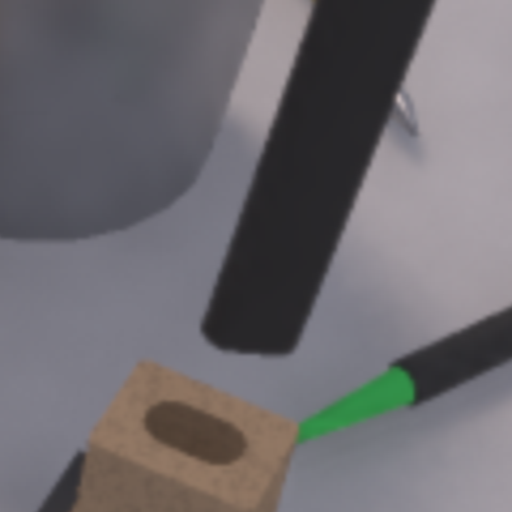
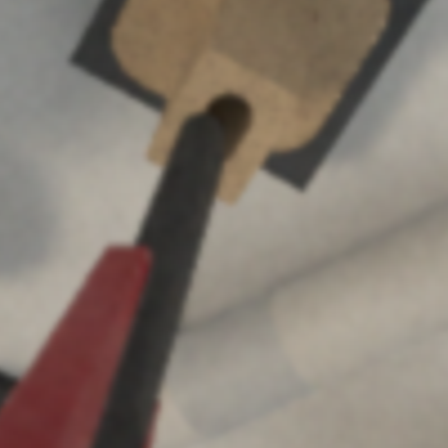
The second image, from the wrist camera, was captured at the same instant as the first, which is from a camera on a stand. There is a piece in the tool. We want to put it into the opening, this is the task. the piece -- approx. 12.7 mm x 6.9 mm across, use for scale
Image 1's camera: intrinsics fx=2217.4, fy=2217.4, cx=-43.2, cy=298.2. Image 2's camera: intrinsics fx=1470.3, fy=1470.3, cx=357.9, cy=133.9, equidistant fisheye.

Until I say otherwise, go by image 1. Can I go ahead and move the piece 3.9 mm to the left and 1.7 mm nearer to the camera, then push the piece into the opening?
No. Tilt the piece's rear end 5° to the left, pivoting on its tip. Turn it 29° clockwise, as seen from its rear end. Then make that move, and guide it straight in.
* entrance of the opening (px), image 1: (195, 432)
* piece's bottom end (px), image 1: (249, 334)
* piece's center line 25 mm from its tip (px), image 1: (303, 192)
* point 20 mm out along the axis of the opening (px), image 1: (219, 326)
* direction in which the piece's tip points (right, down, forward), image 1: [-0.16, 0.68, 0.71]
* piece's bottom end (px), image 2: (201, 151)
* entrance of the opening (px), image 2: (220, 129)
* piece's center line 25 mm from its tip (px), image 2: (180, 212)
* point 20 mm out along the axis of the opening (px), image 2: (203, 180)
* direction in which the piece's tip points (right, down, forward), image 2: [0.02, -0.33, 0.94]
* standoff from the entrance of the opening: 18.2 mm
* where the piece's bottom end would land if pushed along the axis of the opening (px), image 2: (217, 105)
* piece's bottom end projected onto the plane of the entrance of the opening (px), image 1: (226, 430)
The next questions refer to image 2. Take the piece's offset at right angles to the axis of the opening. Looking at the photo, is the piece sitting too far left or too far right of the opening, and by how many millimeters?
Too far left, 1.9 mm
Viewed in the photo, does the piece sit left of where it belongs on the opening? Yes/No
Yes
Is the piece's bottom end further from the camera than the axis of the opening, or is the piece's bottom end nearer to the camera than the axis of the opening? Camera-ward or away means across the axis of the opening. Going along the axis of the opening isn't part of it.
nearer
